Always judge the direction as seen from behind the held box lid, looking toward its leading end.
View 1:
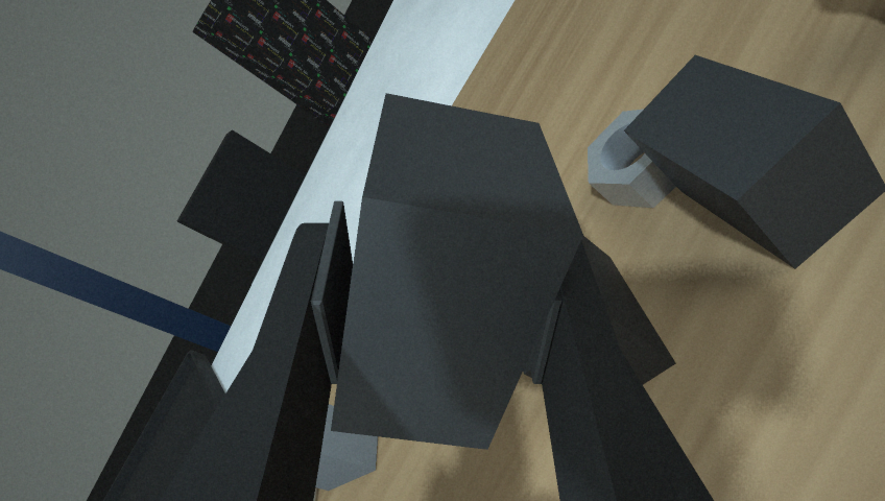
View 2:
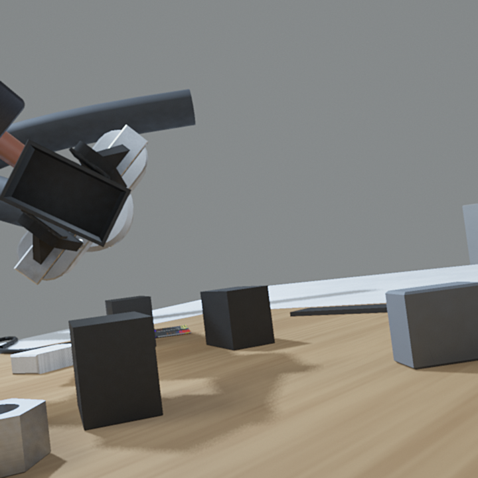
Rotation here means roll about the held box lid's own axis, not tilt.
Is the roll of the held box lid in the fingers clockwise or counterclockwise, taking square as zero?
Clockwise
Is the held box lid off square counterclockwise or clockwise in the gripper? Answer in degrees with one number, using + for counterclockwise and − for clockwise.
-11
